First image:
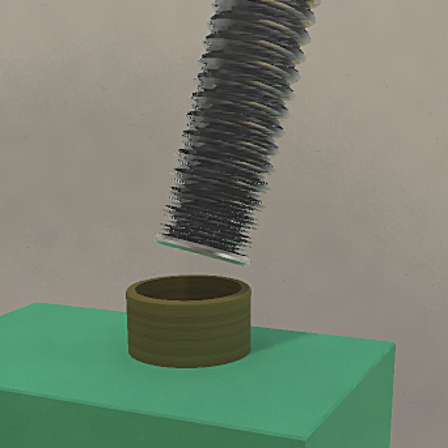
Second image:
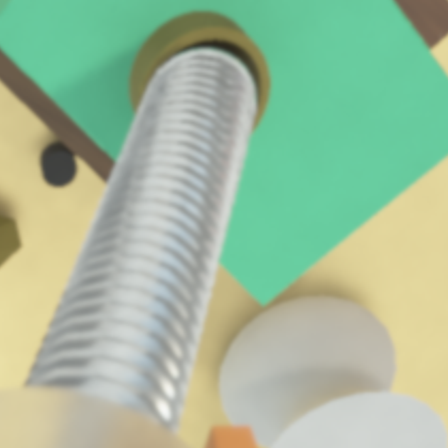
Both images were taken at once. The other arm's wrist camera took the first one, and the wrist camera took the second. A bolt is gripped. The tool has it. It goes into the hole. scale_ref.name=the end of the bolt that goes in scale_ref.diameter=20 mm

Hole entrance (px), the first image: (188, 287)
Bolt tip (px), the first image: (200, 255)
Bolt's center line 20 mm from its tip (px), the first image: (227, 153)
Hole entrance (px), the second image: (204, 99)
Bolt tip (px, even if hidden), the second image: (200, 102)
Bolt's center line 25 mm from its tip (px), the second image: (179, 167)
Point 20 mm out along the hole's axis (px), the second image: (227, 137)
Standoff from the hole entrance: 6.6 mm
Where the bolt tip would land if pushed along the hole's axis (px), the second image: (193, 91)
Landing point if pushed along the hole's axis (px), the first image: (201, 288)
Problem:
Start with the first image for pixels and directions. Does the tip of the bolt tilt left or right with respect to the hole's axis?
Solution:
Left
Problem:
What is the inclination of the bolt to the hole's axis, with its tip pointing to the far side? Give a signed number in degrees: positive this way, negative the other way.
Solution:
-12
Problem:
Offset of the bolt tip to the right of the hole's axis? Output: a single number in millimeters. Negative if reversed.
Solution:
2.5
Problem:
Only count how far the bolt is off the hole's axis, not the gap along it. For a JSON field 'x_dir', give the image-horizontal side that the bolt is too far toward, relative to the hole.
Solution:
right
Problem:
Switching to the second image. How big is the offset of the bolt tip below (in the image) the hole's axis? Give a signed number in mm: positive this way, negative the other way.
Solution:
-1.5
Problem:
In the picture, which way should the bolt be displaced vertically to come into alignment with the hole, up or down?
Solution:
Down
